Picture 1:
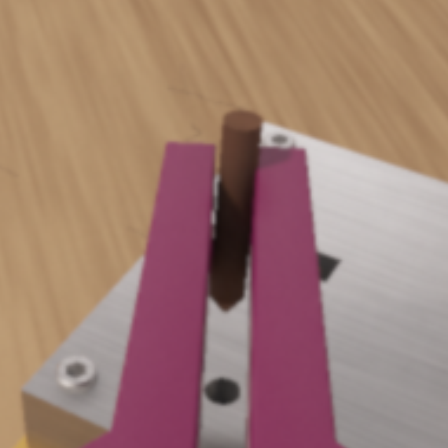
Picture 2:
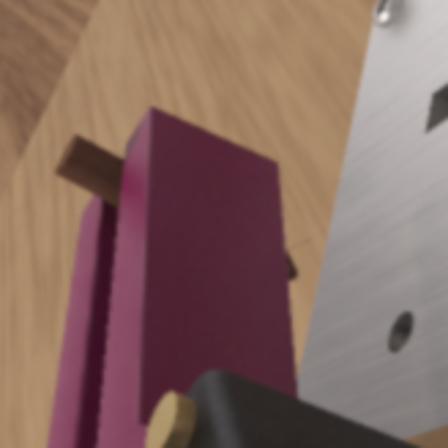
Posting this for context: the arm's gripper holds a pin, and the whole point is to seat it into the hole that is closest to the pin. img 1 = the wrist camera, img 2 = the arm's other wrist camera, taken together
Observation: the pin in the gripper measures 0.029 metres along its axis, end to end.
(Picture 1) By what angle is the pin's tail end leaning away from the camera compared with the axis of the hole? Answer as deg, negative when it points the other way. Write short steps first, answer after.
Tip at (225, 310)
20 mm back along its center line: (237, 183)
If it were straight, that would be at (230, 191)
The difference has a component of 9.2 px further from the camera
At about 5.05 px/mm, that's 9.2 / 5.05 = 1.8 mm
Its tail end leans asin(1.8 / 20) = 5° that way, so its tip points nearer to the camera
Answer: 5
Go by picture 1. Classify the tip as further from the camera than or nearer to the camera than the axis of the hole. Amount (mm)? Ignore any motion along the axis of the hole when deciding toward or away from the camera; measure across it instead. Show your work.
Picture 1: tip at (225, 310), hole at (222, 391)
Picture 2: tip at (296, 276), hole at (400, 332)
Let g be the gap along the axis, d the offset away from picture 1's camera, and s the offset to the right in picture 1
s ≈ -0.2 mm
In picture 1 it looks 10.6 mm out along the axis: 0.67 g + 0.74 d = 10.6
In picture 2 it looks 12.7 mm out along the axis: 0.9 g + 0.35 d - 0.27 s = 12.7
Solving: g = 13.1 mm, d = 2.5 mm
Answer: 2.5 mm further
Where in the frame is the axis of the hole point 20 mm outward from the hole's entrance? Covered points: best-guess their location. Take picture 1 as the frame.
(228, 284)
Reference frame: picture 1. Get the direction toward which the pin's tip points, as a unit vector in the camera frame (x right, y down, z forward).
[-0.07, 0.82, 0.57]
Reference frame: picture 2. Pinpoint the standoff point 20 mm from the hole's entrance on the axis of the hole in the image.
(244, 266)
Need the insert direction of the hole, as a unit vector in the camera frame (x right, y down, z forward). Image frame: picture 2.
[0.89, 0.38, 0.26]
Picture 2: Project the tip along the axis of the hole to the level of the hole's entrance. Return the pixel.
(397, 319)
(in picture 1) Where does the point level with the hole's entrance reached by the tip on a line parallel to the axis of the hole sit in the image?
(221, 379)
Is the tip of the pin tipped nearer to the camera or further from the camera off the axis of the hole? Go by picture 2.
Nearer
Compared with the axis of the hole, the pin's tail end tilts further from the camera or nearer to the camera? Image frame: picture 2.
Further
